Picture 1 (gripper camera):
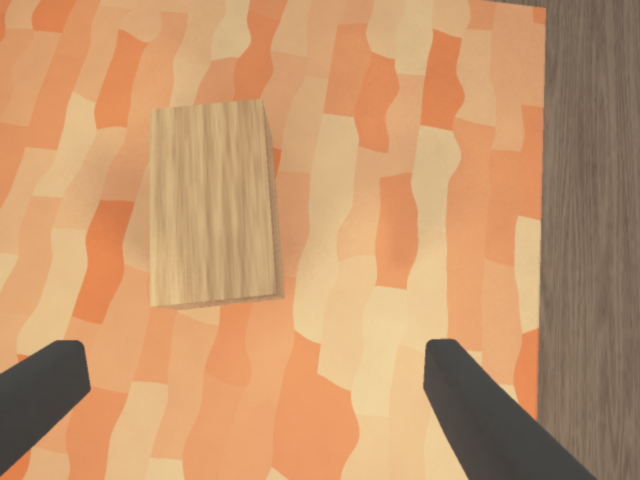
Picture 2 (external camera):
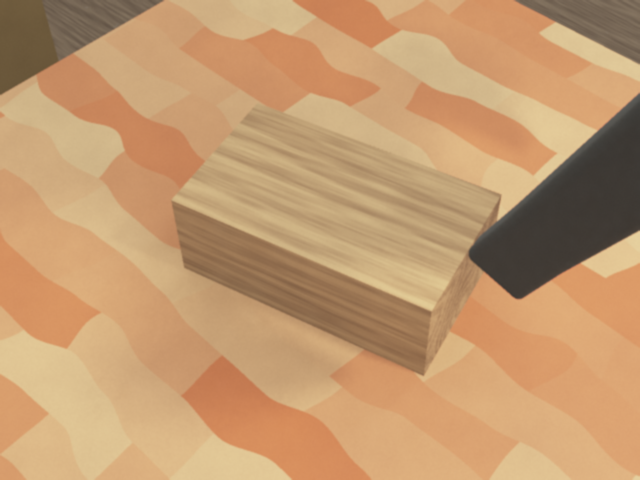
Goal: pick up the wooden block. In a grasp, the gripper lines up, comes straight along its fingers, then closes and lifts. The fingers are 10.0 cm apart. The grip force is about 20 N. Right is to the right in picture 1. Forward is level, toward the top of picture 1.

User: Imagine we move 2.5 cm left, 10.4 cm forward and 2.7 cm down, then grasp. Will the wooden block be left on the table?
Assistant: Yes

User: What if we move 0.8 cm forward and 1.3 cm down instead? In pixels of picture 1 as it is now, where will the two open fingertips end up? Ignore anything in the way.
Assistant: (116, 337) and (411, 336)

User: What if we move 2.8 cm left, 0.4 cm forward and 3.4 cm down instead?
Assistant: (72, 346) and (327, 345)
